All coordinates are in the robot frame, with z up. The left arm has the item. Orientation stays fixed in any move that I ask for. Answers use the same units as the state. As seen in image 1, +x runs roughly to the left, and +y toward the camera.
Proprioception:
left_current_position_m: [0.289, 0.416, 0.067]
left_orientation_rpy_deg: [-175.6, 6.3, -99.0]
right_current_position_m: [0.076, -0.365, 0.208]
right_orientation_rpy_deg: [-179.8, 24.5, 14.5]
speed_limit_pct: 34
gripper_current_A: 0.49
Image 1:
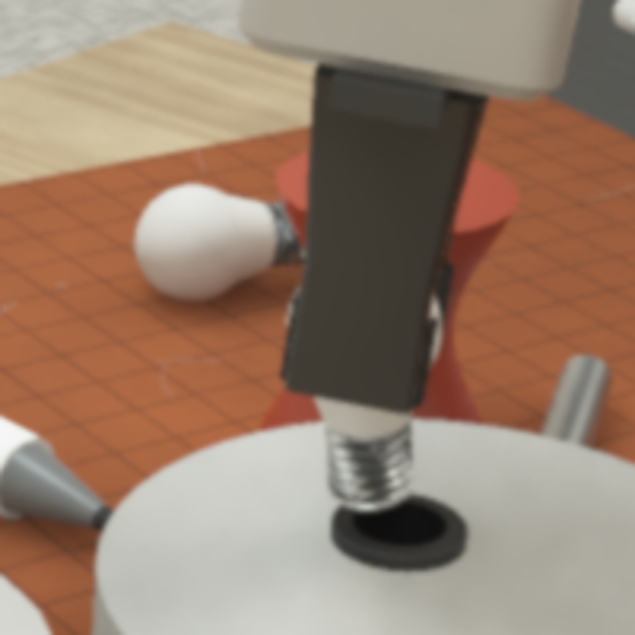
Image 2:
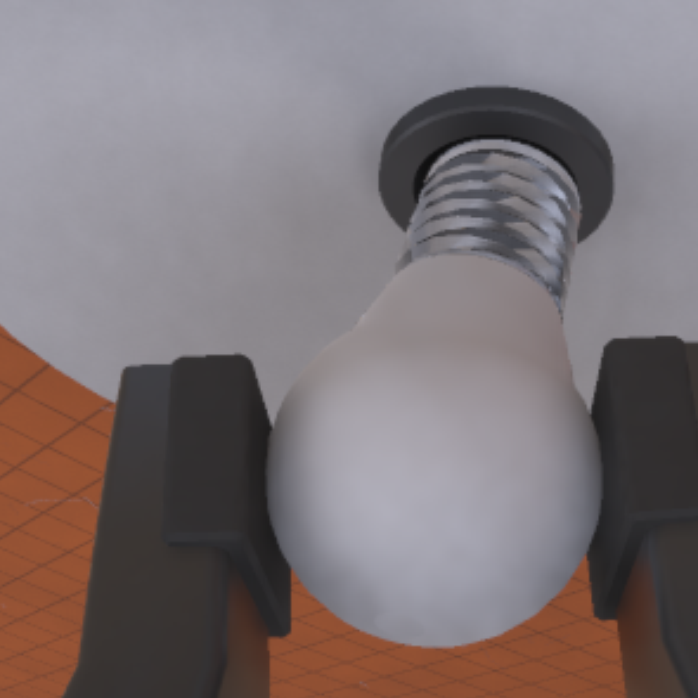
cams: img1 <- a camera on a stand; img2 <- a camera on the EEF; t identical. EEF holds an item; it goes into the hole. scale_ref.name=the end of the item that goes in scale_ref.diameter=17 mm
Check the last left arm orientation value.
[-175.6, 6.3, -99.0]
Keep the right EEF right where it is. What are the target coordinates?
[0.076, -0.365, 0.208]
